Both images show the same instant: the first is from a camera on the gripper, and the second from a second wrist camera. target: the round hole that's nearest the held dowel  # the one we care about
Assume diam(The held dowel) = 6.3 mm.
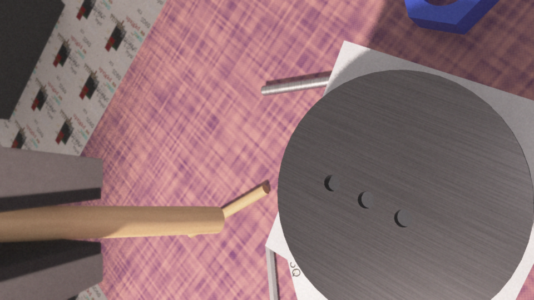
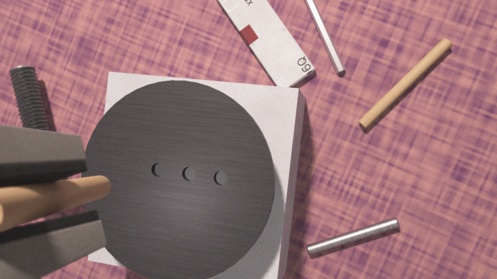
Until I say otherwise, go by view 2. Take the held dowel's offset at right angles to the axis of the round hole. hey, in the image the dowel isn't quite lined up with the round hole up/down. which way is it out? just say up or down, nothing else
up
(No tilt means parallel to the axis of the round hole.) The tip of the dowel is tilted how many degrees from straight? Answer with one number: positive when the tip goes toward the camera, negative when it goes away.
-15.6°
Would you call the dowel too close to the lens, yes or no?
Yes
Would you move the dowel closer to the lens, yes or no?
No
